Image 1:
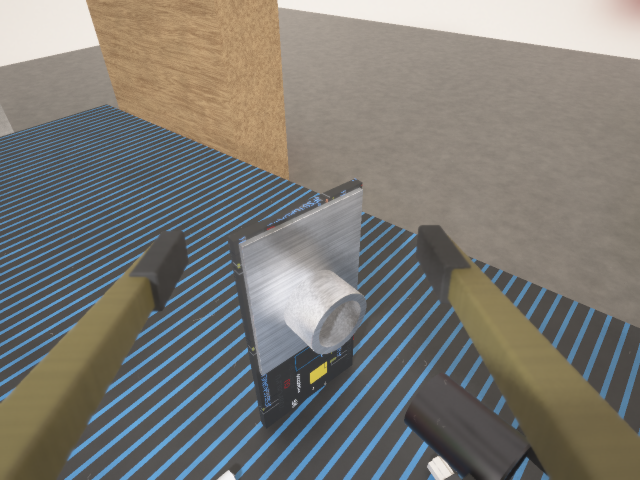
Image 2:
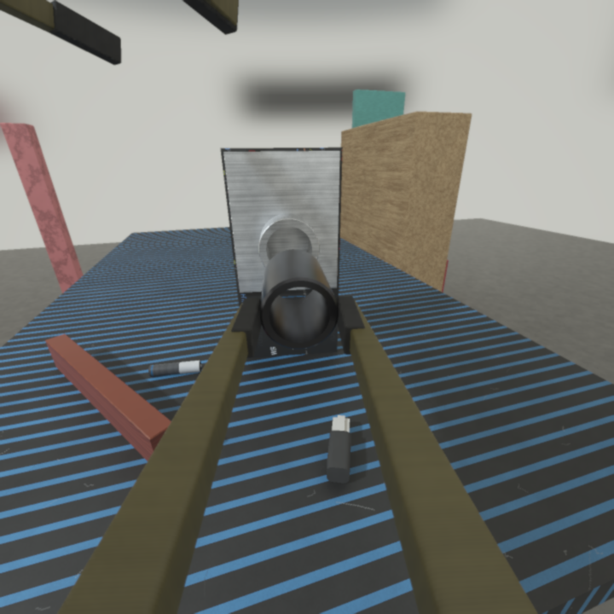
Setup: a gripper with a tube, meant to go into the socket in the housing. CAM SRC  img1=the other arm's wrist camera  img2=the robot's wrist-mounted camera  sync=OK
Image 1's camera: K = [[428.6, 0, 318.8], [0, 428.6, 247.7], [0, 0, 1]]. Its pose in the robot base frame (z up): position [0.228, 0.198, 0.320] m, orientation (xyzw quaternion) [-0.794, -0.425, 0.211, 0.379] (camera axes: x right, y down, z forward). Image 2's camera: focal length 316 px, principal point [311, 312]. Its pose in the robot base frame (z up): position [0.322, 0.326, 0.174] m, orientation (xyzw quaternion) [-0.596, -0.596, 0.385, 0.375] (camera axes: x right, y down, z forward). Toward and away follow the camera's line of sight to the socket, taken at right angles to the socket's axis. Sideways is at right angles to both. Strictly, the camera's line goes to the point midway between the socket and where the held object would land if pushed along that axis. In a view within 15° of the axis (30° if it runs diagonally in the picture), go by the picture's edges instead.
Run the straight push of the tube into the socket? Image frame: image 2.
Yes. It's lined up and straight, so push it straight in.
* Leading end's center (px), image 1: [425, 398]
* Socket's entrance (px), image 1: [340, 324]
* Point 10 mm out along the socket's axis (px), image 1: [351, 333]
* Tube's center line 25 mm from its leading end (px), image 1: [465, 432]
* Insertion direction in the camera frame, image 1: [-0.64, -0.47, 0.61]
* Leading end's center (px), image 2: [293, 278]
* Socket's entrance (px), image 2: [289, 249]
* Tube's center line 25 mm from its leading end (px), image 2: [296, 294]
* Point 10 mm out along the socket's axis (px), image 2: [289, 253]
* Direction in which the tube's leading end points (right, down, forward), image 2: [-0.10, -0.41, 0.90]
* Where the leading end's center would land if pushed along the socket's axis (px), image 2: [288, 250]
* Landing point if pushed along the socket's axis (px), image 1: [340, 324]
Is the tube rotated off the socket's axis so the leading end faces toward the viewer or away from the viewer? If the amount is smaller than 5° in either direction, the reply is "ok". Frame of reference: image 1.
ok
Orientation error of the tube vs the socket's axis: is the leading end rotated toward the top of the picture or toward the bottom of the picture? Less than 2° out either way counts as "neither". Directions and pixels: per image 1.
neither
